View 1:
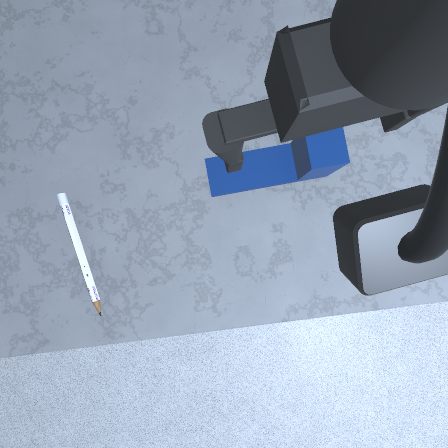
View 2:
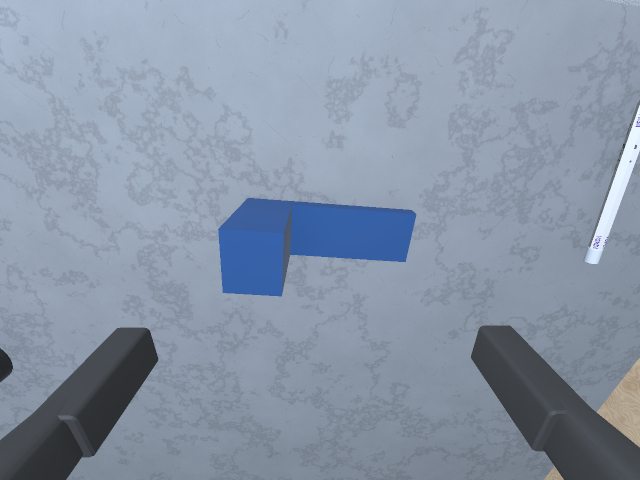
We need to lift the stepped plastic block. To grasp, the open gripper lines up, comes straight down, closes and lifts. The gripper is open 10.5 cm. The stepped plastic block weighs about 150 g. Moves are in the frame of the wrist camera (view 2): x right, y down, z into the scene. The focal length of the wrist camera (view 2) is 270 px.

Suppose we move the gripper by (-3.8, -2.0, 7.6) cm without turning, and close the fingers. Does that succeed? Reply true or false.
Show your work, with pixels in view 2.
Open fingertips: (168, 263) and (341, 263)
Their height above the table: 6.8 cm
Way in: clear.
The fingers overlap it by 0.4 cm from their tips.
Width at the pads: 3.7 cm
Once gripped, the pads press on it head-on.
Weight: about 150 g
Center of mass: (292, 238), 1.9 cm horizontally from the middle of where it's gripped
The pads can hold that.
Answer: true

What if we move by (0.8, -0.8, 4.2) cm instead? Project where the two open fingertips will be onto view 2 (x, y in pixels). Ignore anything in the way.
(225, 294) and (440, 293)
